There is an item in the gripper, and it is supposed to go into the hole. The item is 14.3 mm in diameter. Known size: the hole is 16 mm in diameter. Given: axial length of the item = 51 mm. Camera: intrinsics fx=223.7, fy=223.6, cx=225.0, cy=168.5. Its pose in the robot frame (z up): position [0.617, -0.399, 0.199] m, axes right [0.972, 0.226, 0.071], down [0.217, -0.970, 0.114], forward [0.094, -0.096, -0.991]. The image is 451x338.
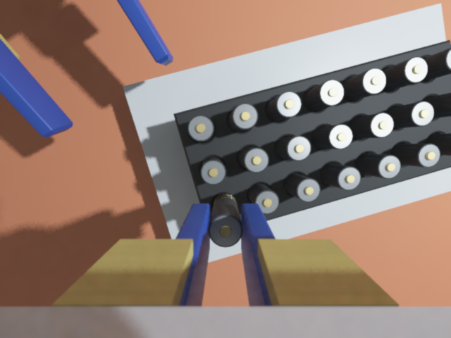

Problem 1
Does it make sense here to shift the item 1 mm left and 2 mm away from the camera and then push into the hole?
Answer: Not yet. Swing the item's tail end 3 deg right and 4 deg away from the camera, pivoting on its tip. Then make that move, and push it straight in.

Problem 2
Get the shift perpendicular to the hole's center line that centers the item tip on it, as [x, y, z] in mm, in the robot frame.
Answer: [-0.6, -2.1, 0.0]

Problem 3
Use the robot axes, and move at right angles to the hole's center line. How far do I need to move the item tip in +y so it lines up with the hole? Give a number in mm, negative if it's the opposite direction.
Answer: -2

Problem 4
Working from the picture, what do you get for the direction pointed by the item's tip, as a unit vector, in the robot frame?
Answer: [0.08, -0.03, -1.00]
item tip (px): (225, 204)
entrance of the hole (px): (223, 205)
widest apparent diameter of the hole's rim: 24 px
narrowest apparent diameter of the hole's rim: 24 px
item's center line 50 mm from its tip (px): (225, 231)
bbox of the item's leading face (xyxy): [214, 193, 236, 215]
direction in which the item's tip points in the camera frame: [0.00, -0.06, 1.00]
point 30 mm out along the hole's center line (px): (226, 221)
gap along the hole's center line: 4 mm
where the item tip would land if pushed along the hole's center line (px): (224, 202)
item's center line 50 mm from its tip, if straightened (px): (233, 236)
